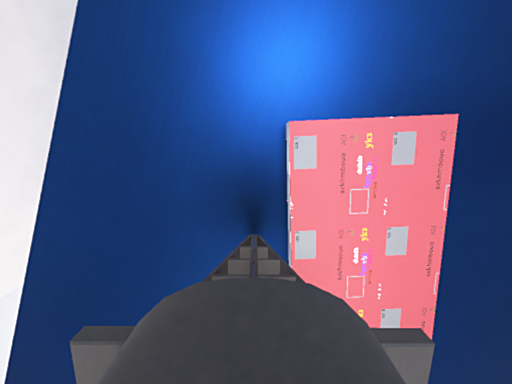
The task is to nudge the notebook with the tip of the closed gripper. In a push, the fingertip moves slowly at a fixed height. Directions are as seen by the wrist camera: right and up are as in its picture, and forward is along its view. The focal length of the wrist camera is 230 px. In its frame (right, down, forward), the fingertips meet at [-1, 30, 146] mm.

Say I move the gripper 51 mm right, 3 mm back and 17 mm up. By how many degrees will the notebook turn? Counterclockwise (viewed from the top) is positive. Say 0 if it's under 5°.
-14

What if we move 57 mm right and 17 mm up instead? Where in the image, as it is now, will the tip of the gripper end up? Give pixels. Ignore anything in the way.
[343, 213]
